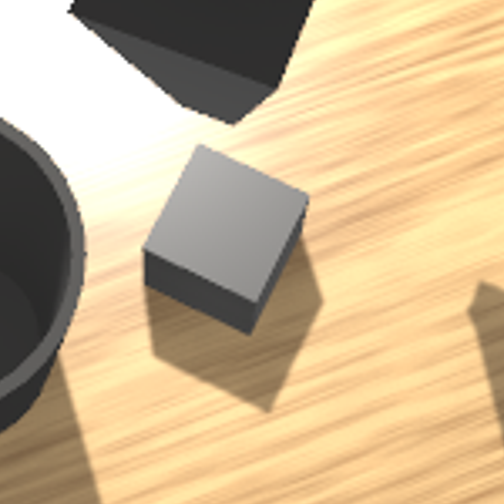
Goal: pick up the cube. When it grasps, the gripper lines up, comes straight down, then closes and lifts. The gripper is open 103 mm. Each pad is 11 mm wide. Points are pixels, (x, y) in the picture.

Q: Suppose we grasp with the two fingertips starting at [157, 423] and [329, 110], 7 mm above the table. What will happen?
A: It's held firmly, and lifts cleanly.
